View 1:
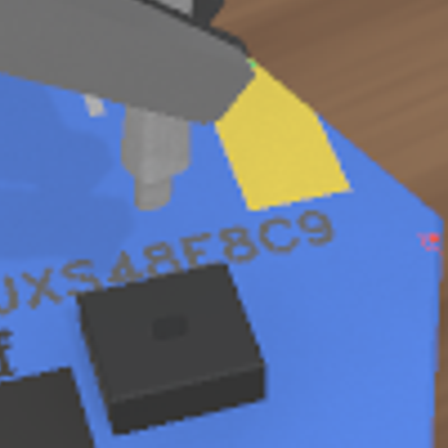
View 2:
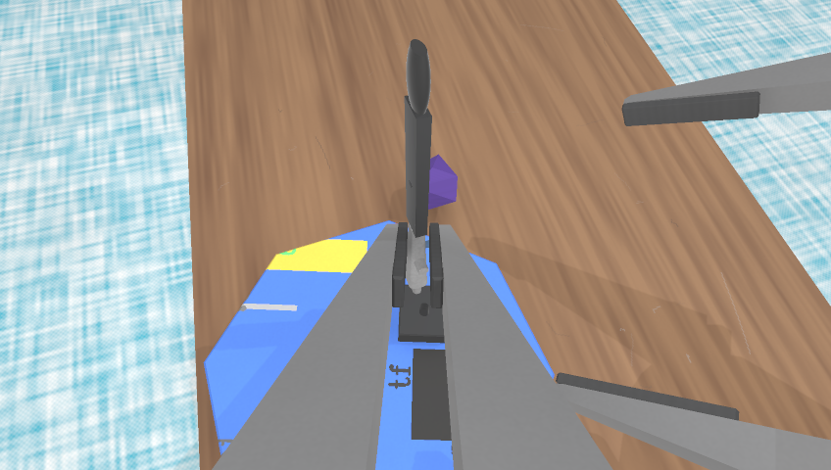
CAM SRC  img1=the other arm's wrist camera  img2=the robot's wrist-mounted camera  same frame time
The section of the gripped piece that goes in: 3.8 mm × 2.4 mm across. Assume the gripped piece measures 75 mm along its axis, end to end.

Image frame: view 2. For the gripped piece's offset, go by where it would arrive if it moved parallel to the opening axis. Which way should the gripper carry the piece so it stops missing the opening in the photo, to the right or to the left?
It should carry it to the right.

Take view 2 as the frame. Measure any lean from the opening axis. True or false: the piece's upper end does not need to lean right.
false

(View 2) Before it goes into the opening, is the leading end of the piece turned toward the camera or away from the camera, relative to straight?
toward

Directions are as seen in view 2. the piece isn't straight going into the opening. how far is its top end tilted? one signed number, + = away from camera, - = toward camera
+6°

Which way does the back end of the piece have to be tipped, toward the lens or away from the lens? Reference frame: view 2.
Toward the lens

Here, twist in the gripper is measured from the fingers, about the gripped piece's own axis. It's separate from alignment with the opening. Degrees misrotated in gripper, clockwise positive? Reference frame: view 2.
-20°

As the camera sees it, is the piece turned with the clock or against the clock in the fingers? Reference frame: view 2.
against

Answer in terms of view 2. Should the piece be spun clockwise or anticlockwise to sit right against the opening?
clockwise

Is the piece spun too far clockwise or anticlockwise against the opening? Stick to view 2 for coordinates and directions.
anticlockwise

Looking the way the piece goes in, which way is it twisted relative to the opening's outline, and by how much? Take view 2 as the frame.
Counterclockwise, 20°
